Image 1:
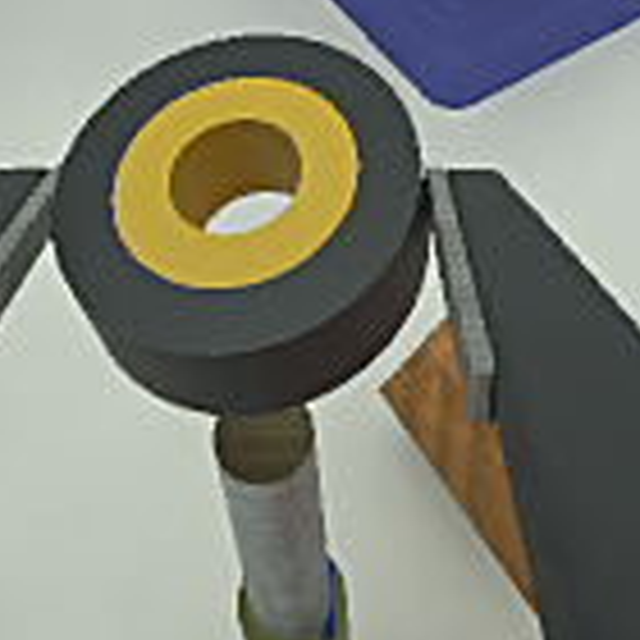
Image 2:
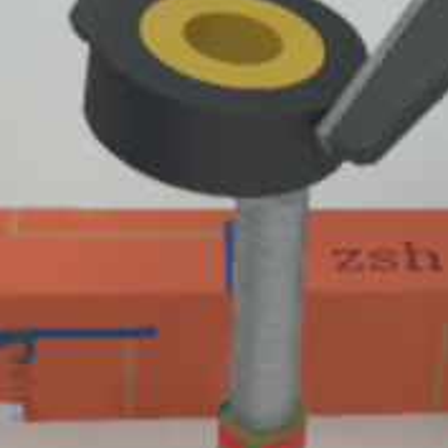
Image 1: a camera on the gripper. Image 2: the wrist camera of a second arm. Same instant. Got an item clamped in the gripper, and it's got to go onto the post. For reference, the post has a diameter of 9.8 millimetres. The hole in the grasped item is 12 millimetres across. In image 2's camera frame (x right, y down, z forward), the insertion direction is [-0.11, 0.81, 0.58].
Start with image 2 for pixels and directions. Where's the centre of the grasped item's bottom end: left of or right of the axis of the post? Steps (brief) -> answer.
Lower end at (219,122), post at (273,185)
Gap along the axis ≈ 14.9 mm
Pushed straight on, it lands at (217,220)
Its miss has a component of 54.5 px left
Scale that way ≈ 7.75 px/mm
Offset = 54.5 / 7.75 = 7.0 mm
Answer: left
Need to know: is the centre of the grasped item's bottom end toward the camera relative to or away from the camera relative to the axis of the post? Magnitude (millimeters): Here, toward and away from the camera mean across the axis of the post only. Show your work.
Image 2: lower end at (219,122), post at (273,185)
Image 1: lower end at (259,246), post at (263,433)
Let g be the gap along the axis, d the offset away from image 2's camera, and s the offset to the right in image 2
s ≈ -7.0 mm
In image 2 it looks 7.4 mm out along the axis: 0.81 g + 0.58 d + 0.01 s = 7.4
In image 1 it looks 16.0 mm out along the axis: 0.46 g - 0.79 d - 0.41 s = 16.0
Solving: g = 14.9 mm, d = -7.9 mm
Answer: toward, 7.9 mm
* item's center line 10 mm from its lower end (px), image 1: (239,186)
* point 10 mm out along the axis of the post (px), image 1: (254,379)
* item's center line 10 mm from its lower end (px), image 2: (231,52)
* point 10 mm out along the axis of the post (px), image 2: (275,122)
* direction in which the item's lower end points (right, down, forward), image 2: [-0.23, 0.80, 0.55]
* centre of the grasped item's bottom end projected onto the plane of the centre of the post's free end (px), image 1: (271,332)
